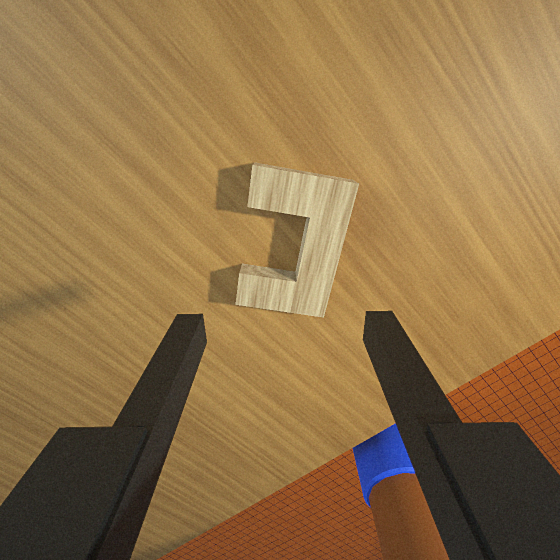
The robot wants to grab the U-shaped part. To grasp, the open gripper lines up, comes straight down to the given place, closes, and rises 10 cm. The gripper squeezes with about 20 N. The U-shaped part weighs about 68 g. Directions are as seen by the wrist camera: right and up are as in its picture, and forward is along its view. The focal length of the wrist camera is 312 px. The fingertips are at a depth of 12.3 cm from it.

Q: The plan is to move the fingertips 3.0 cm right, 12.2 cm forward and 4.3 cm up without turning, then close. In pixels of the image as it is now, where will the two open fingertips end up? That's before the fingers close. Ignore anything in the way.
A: (280, 248) and (359, 246)

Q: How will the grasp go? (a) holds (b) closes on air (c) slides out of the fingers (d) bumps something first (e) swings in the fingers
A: a
